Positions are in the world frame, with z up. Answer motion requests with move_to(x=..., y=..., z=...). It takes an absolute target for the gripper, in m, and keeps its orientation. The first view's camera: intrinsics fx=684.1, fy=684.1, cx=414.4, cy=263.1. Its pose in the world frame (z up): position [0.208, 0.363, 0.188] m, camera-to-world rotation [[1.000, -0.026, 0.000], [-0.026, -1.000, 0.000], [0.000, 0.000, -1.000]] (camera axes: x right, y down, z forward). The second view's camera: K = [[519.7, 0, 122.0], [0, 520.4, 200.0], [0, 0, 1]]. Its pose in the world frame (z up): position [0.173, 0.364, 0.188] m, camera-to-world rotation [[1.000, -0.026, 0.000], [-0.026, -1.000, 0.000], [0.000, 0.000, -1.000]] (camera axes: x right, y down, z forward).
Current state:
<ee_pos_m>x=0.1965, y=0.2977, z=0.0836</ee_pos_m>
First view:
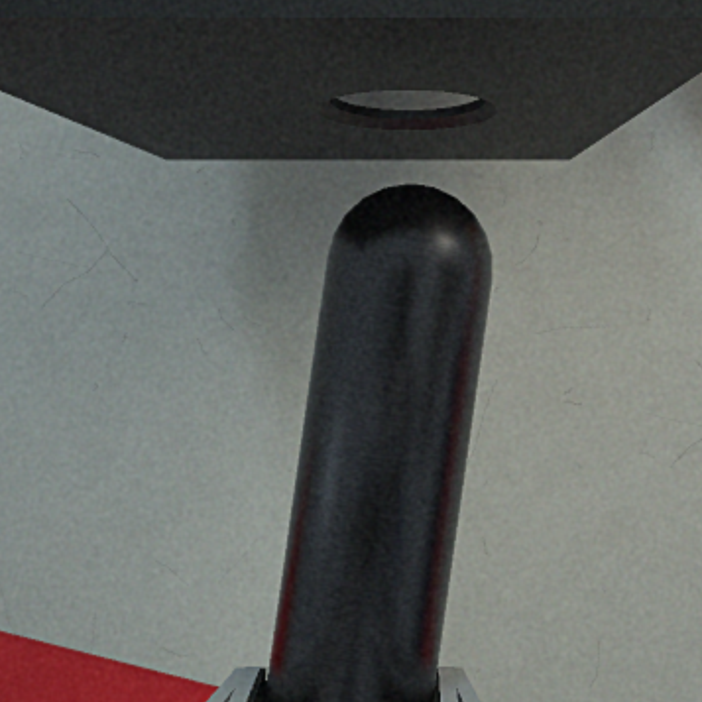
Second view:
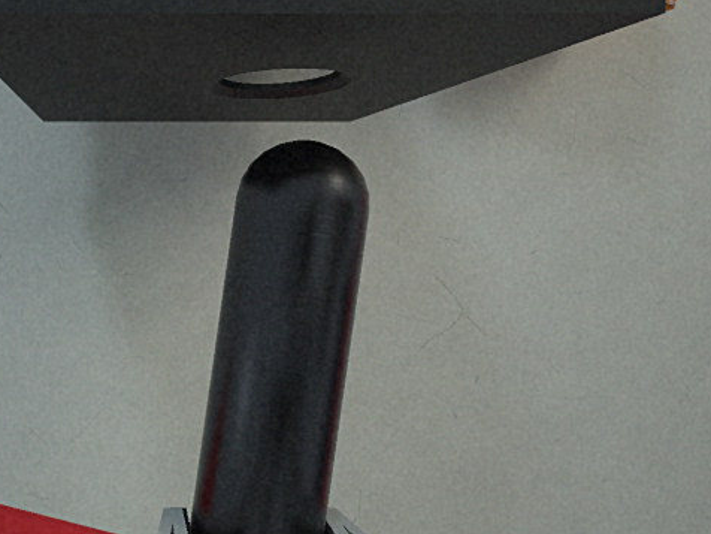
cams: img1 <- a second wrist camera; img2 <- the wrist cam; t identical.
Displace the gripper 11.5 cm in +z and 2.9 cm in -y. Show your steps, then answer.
Now at x=0.1965, y=0.2977, z=0.0836
Move by x=0.0000, y=-0.0290, z=0.1150
x: 0.1965 + 0.0000 = 0.1965
y: 0.2977 - 0.0290 = 0.2687
z: 0.0836 + 0.1150 = 0.1986
Answer: move_to(x=0.1965, y=0.2687, z=0.1986)
